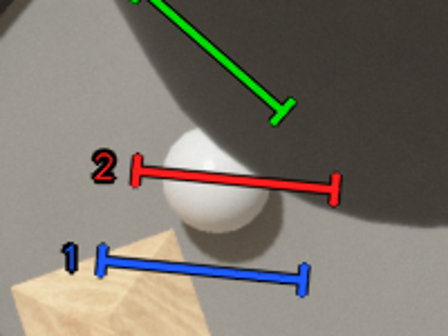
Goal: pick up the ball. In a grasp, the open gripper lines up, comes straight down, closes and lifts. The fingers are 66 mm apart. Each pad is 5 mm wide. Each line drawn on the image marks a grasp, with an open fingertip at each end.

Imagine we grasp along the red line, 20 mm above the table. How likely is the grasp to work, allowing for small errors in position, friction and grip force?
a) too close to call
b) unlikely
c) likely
c
